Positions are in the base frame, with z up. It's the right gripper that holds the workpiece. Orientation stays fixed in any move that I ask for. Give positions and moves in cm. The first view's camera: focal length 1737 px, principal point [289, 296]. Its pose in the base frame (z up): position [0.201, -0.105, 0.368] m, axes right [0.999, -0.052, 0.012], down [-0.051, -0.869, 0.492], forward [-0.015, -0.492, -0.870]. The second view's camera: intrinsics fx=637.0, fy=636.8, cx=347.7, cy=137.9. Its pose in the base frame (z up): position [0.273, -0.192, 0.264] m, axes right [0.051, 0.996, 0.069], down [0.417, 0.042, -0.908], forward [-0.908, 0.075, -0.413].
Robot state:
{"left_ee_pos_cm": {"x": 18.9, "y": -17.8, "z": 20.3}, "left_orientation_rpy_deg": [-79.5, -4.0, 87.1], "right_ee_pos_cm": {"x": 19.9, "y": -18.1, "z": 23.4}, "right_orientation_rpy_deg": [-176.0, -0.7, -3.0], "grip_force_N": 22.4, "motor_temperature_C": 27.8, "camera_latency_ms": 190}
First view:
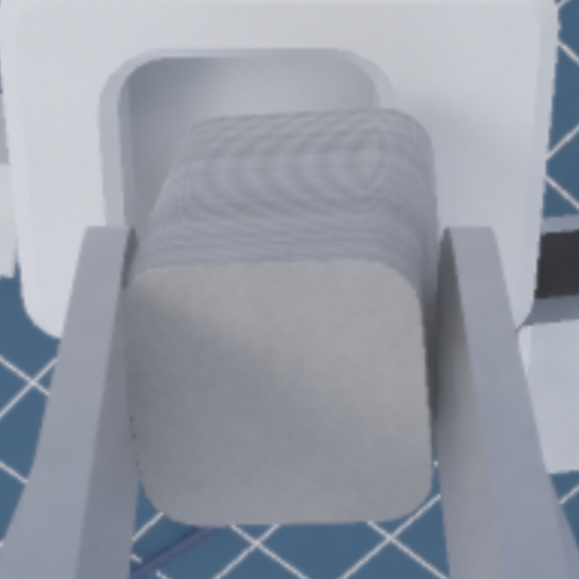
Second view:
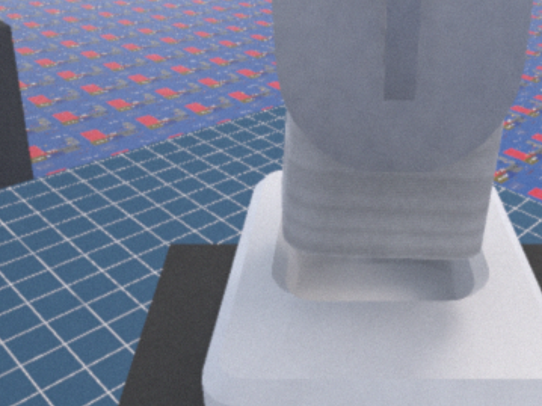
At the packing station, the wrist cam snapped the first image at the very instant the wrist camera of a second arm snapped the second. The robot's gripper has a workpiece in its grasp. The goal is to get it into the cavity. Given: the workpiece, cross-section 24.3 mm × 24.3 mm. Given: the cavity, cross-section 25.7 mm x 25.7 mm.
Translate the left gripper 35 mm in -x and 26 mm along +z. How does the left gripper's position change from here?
{"x": -3.5, "y": 0.0, "z": 2.6}
